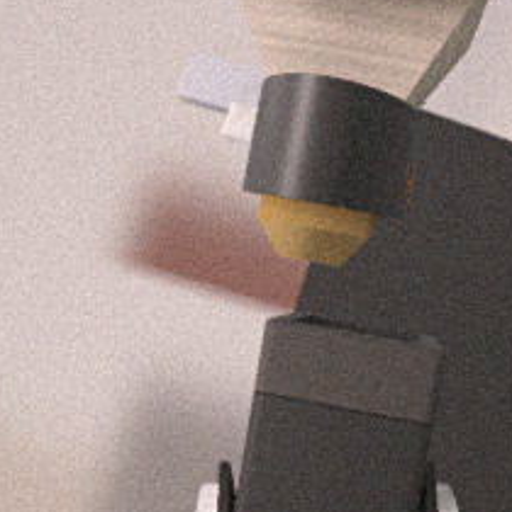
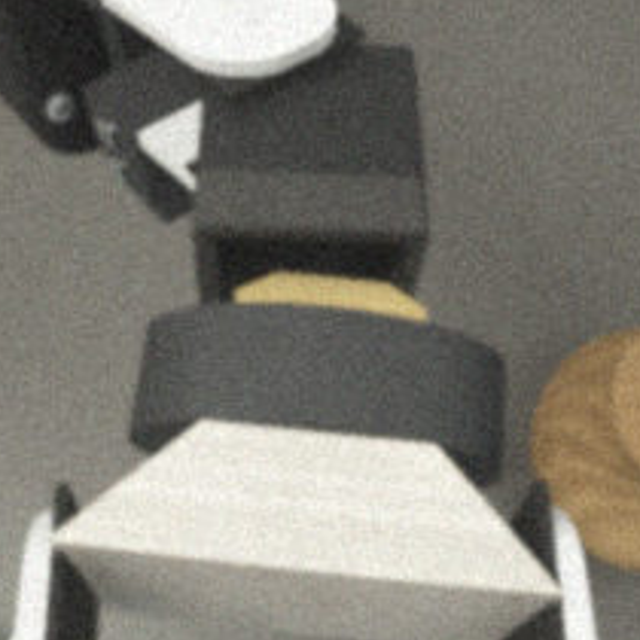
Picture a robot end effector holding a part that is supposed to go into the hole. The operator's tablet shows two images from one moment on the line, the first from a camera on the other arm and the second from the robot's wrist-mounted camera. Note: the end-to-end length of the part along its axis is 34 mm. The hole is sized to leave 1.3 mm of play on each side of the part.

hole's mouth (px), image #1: x=361, y=328
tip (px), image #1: x=313, y=259
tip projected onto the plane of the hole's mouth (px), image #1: x=303, y=316
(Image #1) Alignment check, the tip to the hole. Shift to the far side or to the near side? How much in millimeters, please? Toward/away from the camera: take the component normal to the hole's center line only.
near side, 3 mm
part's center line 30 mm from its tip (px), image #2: x=304, y=565
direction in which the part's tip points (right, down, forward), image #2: [0.12, -0.93, 0.35]
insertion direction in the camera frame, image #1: [-0.17, 0.97, 0.17]
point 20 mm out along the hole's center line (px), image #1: x=390, y=161
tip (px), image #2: x=331, y=294
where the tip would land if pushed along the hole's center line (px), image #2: x=330, y=240
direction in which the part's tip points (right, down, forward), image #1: [-0.18, 0.95, 0.25]
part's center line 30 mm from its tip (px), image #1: x=359, y=18
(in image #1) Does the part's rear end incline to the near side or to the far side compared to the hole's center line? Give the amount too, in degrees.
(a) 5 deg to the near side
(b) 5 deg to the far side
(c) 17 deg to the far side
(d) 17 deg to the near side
a
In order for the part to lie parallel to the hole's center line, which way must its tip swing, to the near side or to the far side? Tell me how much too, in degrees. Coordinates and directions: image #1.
near side, 5 deg
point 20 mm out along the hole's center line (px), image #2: x=306, y=430
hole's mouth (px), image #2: x=308, y=273
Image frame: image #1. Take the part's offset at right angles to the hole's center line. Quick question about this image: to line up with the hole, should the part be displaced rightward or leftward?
It should be displaced rightward.
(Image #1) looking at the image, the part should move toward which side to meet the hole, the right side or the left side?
the right side
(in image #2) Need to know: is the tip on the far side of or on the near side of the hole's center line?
near side
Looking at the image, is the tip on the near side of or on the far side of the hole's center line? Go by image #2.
near side
